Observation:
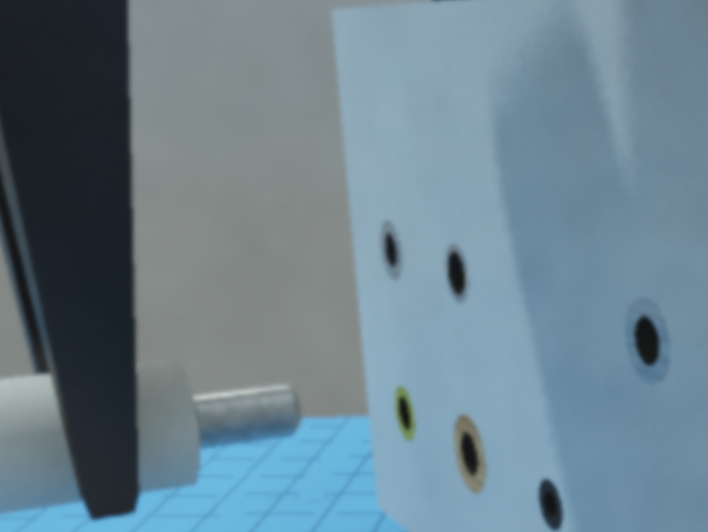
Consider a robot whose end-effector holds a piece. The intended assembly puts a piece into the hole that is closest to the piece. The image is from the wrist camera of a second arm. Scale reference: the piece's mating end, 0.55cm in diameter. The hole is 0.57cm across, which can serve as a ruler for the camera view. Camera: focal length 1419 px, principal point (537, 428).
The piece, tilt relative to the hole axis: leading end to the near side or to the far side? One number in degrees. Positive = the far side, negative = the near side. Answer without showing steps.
1

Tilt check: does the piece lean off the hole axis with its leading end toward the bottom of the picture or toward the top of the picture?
Down

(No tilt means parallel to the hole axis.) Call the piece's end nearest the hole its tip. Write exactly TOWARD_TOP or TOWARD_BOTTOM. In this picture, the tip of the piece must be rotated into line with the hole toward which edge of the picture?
TOWARD_TOP

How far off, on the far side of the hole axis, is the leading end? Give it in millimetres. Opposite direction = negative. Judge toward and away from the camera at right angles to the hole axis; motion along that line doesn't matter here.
-1.4
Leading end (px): (295, 408)
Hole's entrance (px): (647, 340)
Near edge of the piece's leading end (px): (300, 407)
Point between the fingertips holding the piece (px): (98, 491)
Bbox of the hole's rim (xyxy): [634, 315, 660, 365]
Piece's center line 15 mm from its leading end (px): (142, 428)
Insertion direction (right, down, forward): [0.90, -0.17, 0.40]
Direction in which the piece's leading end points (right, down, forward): [0.90, -0.13, 0.41]
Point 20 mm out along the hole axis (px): (484, 368)
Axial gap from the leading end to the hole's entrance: 41.3 mm
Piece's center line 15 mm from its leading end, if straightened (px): (143, 434)
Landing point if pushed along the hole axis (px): (654, 347)
